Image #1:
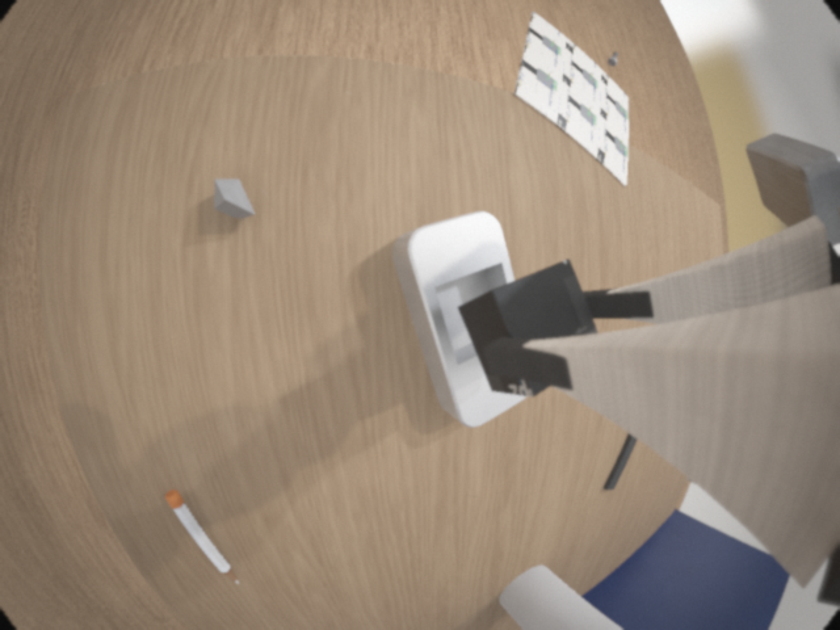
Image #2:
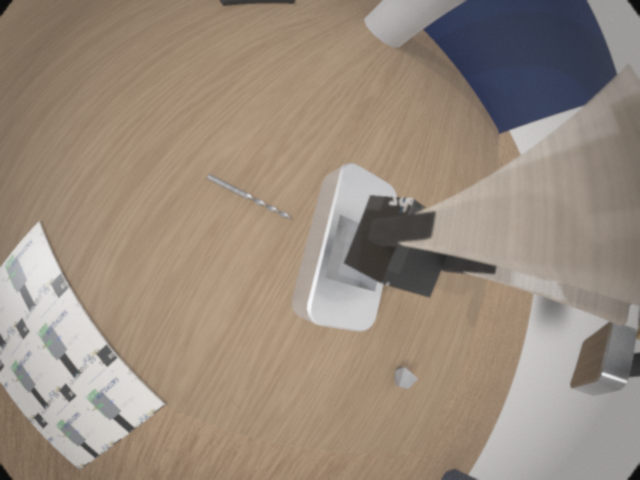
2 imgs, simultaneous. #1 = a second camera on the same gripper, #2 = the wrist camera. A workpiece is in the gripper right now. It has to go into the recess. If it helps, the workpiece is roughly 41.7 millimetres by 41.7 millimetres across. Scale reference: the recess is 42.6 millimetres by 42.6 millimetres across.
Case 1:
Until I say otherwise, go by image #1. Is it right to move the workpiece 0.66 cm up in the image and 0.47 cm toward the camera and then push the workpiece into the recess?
No. Tilt the workpiece's tail end 13° down in the image and 11° away from the camera, pivoting on its leading end. Then make that move, and slide it straight in.
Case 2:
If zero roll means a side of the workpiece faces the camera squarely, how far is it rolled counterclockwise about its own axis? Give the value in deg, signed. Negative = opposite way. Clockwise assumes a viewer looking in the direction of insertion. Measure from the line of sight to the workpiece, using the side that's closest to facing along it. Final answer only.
12
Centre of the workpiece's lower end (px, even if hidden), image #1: [510, 332]
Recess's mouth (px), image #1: [480, 312]
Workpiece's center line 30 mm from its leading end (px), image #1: [547, 324]
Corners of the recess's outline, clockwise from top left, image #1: [434, 287], [502, 262], [519, 334], [457, 365]
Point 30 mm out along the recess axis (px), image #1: [517, 319]
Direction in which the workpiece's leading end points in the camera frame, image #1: [-0.24, 0.15, 0.96]
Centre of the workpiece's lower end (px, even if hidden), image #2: [381, 240]
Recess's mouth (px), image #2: [358, 254]
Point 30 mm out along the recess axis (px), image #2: [390, 252]
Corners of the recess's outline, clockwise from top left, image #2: [340, 214], [386, 235], [375, 291], [325, 277]
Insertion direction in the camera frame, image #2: [-0.48, 0.09, 0.87]
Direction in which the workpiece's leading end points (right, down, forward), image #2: [-0.42, -0.19, 0.89]
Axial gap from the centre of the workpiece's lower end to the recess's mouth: 2.15 cm
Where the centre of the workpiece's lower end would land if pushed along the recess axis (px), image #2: [360, 243]
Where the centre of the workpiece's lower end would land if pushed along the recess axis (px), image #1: [485, 326]
